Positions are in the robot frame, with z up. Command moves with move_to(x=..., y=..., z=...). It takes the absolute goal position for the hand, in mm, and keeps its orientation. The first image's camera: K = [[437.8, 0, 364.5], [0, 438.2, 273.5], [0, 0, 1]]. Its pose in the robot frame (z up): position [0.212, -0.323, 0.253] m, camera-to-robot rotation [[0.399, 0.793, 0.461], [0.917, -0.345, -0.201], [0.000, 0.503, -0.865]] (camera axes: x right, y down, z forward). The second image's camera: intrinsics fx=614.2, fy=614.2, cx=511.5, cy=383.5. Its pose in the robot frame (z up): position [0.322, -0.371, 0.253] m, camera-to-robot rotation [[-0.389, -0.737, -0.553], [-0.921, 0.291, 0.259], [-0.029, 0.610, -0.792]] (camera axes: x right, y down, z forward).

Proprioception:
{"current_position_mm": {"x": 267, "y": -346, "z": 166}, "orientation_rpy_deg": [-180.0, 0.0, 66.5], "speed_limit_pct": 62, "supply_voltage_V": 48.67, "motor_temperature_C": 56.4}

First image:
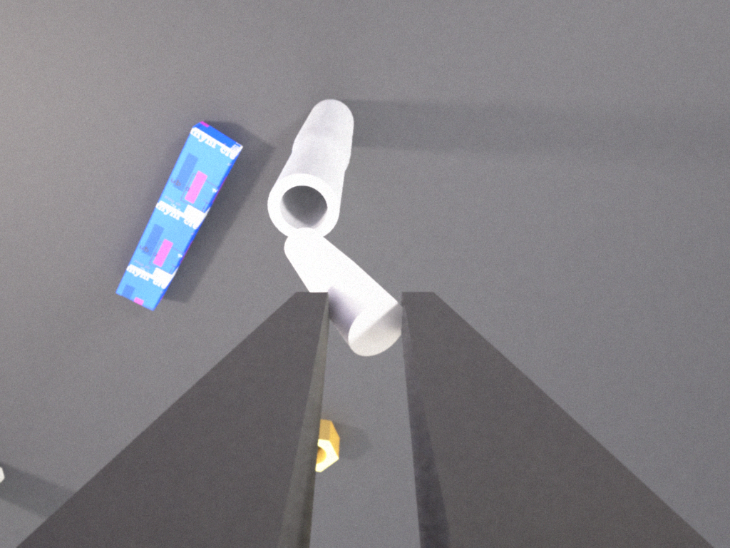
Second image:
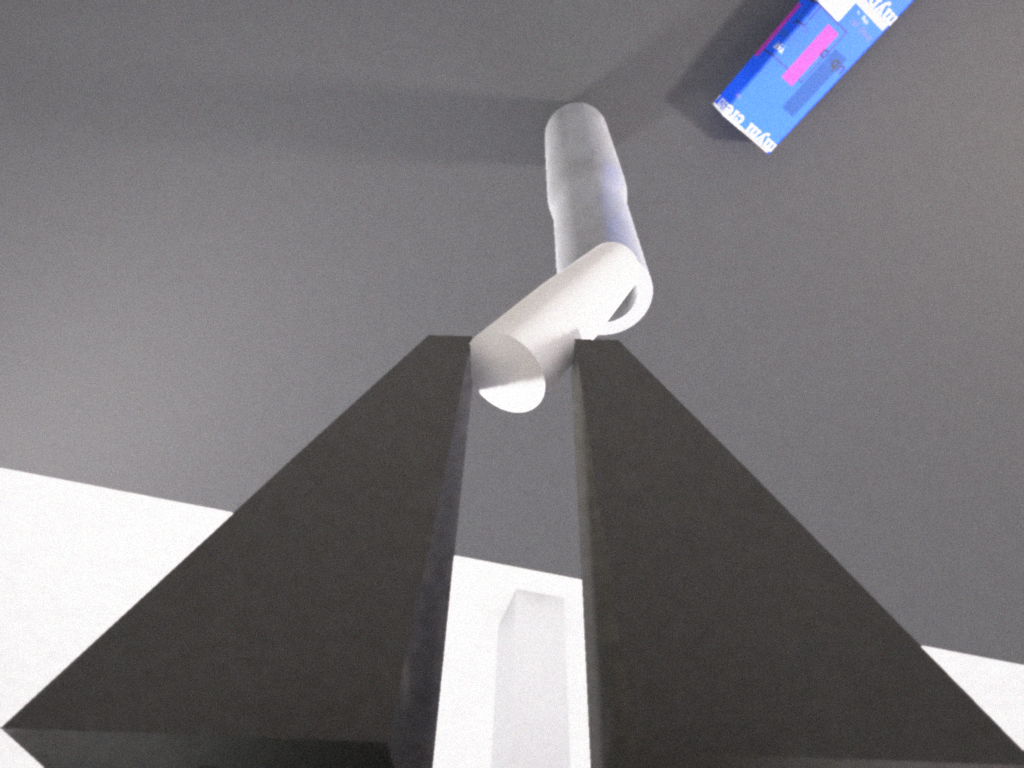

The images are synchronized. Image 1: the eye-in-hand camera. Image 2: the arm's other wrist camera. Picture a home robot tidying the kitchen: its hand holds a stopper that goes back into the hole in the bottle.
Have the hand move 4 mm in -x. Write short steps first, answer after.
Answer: Now at {"x": 267, "y": -346, "z": 166}
Move by {"x": -4, "y": 0, "z": 0}
x: 267 - 4 = 263
y: -346 + 0 = -346
z: 166 + 0 = 166
Answer: move_to(x=263, y=-346, z=166)
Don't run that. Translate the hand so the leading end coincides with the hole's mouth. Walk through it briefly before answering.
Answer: Now at {"x": 267, "y": -346, "z": 166}
Move by {"x": -9, "y": 4, "z": -6}
x: 267 - 9 = 258
y: -346 + 4 = -342
z: 166 - 6 = 160
Answer: move_to(x=258, y=-342, z=160)
